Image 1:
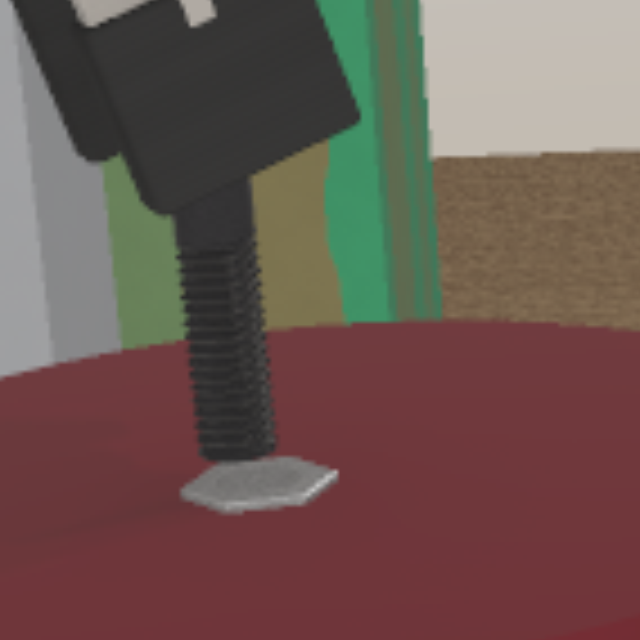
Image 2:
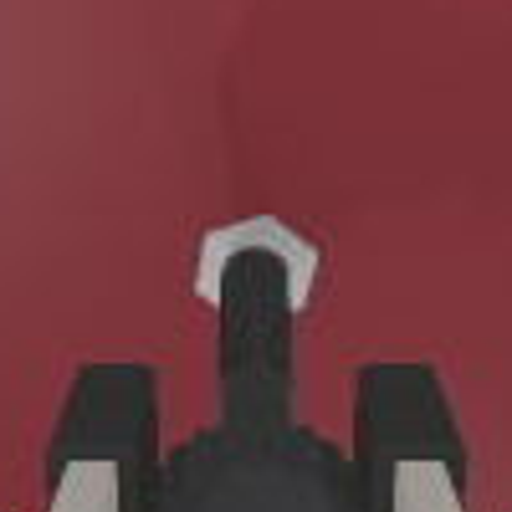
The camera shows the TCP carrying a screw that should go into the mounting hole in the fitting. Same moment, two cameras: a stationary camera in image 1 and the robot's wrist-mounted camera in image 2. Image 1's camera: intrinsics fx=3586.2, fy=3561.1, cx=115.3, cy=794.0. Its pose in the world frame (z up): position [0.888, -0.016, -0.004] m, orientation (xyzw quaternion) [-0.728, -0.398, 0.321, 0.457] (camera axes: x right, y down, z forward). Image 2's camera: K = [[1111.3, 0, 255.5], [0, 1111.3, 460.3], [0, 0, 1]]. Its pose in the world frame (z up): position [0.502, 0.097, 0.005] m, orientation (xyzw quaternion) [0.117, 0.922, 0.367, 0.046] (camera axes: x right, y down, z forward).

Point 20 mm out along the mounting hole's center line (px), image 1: [243, 319]
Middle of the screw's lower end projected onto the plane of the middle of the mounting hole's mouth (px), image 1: [241, 482]

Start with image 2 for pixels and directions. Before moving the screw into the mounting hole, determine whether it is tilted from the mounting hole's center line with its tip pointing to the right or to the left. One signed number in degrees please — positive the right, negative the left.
-0.1

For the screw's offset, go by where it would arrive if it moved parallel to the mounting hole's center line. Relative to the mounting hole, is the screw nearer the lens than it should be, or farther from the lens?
Nearer

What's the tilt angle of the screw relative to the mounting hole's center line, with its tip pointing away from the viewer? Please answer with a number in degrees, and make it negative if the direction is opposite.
0.6
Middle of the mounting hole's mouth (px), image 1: [258, 479]
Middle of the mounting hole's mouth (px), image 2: [255, 274]
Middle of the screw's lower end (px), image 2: [255, 277]
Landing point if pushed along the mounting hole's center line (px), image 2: [255, 261]
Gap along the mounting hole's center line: 4.0 mm
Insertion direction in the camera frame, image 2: [0.00, -0.69, 0.73]
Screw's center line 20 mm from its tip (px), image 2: [255, 362]
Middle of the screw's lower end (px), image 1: [238, 451]
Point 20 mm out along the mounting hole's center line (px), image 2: [256, 358]
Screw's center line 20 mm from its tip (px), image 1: [221, 290]

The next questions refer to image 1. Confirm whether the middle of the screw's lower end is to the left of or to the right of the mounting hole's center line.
Left

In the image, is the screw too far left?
Yes
